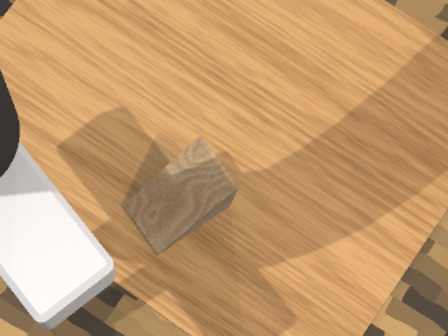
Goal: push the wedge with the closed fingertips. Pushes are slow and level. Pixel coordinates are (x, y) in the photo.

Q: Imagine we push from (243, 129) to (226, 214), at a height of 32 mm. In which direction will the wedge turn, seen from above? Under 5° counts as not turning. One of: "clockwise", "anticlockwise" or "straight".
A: clockwise
